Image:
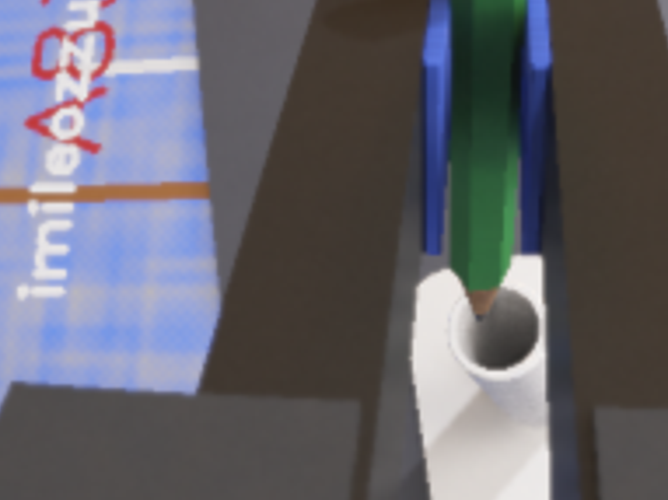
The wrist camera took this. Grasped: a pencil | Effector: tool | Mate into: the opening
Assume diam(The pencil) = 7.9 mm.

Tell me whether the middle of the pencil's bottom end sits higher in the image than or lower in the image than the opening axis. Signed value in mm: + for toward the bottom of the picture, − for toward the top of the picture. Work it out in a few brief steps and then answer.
Lower end at (479, 319), opening at (497, 328)
Gap along the axis ≈ 13.9 mm
Pushed straight in, it lands at (495, 340)
Its miss has a component of 11.8 px toward the bottom of the picture
Scale that way ≈ 6.75 px/mm
Offset = 11.8 / 6.75 = 1.7 mm
Final answer: 1.7
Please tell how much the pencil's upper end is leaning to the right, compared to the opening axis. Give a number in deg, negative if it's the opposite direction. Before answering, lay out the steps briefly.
Lower end at (479, 319)
50 mm back along its center line: (486, 78)
If it were straight, that would be at (398, 209)
The difference has a component of 81.8 px to the right
At about 9.57 px/mm, that's 81.8 / 9.57 = 8.5 mm
Its upper end leans asin(8.5 / 50) = 10° that way, so its lower end points to the left
Final answer: 10
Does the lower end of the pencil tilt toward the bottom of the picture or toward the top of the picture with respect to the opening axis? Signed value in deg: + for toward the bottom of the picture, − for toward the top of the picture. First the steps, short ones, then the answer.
Lower end at (479, 319)
50 mm back along its center line: (486, 78)
If it were straight, that would be at (398, 209)
The difference has a component of 136.1 px toward the top of the picture
At about 9.12 px/mm, that's 136.1 / 9.12 = 14.9 mm
Its upper end leans asin(14.9 / 50) = 17° that way, so its lower end points toward the bottom of the picture
Final answer: 17
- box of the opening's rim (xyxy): [455, 287, 540, 371]
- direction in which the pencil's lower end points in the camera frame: [0.00, 0.63, 0.78]
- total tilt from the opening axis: 20 degrees
